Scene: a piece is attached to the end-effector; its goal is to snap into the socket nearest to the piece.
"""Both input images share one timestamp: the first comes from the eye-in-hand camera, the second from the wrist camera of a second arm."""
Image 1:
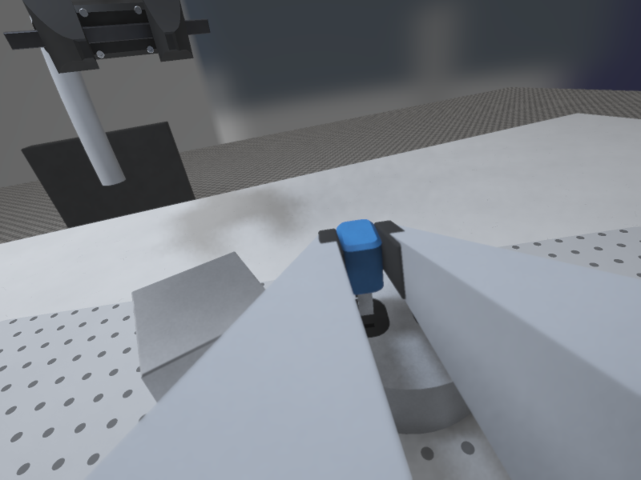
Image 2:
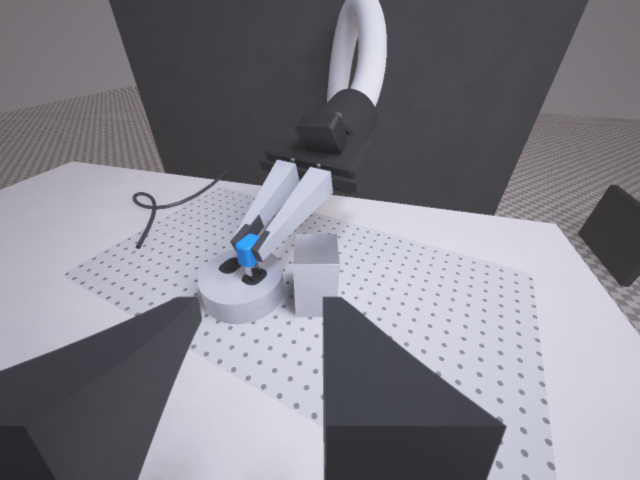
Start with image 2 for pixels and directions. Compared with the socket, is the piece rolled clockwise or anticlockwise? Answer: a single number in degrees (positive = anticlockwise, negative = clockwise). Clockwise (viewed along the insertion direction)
+2.8
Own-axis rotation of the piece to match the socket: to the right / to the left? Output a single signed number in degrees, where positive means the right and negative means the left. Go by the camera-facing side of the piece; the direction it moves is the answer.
-2.8
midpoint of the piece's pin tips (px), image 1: (364, 305)
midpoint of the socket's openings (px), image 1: (365, 316)
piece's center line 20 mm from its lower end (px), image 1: (360, 270)
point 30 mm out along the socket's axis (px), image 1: (360, 265)
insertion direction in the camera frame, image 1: [0.14, 0.86, 0.49]
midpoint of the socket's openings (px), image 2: (254, 276)
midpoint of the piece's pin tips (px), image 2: (253, 271)
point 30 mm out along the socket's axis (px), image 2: (250, 254)
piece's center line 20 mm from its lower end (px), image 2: (250, 256)
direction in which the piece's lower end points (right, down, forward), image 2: [-0.01, 0.80, 0.60]
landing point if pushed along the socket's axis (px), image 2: (254, 276)
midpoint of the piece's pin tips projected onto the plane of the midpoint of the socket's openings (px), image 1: (365, 315)
